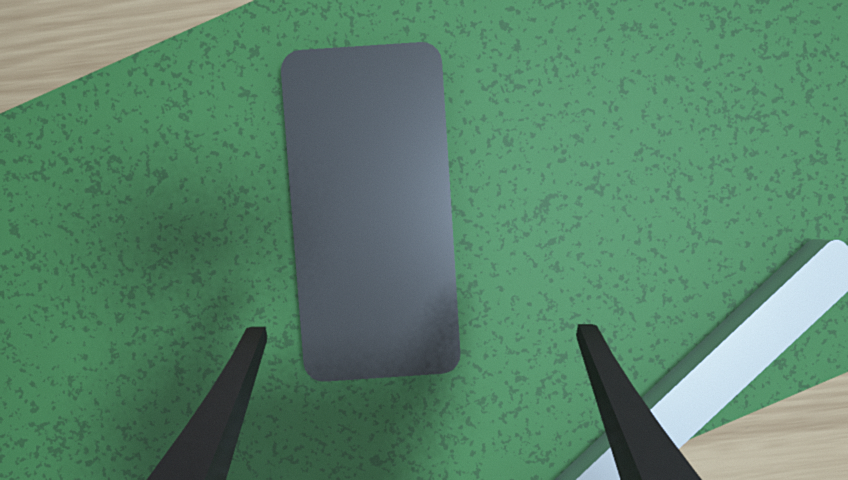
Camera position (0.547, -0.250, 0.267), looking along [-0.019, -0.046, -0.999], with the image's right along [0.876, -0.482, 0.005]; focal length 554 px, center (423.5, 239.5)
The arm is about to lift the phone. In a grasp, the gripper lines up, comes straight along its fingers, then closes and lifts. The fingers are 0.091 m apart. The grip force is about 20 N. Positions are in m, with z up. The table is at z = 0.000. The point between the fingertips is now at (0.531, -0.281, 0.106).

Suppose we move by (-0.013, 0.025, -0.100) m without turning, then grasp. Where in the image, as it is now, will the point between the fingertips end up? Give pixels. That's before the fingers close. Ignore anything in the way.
(372, 252)

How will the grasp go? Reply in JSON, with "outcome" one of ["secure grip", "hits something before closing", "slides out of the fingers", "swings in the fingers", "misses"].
{"outcome": "secure grip"}

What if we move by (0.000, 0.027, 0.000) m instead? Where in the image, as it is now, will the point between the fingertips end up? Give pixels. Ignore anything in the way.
(376, 248)

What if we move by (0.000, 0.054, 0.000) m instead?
(332, 169)
